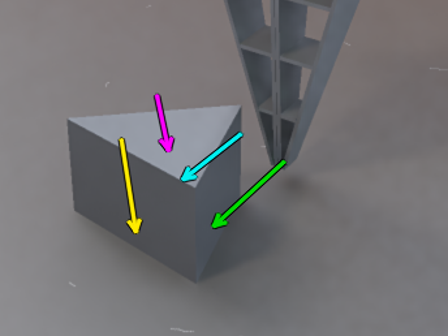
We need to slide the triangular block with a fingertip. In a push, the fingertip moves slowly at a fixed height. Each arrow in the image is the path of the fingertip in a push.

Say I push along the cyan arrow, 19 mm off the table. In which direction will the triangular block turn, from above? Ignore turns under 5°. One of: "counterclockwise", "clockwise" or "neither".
clockwise
